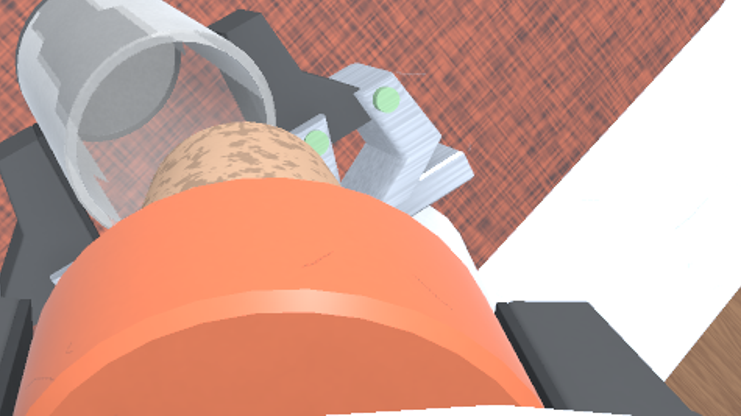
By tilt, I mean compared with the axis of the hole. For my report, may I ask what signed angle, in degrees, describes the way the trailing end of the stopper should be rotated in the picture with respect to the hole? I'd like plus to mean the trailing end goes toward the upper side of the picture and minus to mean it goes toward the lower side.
+6°
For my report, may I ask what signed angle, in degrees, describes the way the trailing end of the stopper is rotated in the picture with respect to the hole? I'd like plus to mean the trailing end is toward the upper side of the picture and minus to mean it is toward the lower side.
-6°
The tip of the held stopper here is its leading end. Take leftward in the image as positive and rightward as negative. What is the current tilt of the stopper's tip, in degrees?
-19°
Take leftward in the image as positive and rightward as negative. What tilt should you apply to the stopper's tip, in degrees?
19°
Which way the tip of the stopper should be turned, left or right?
It should be turned to the left.
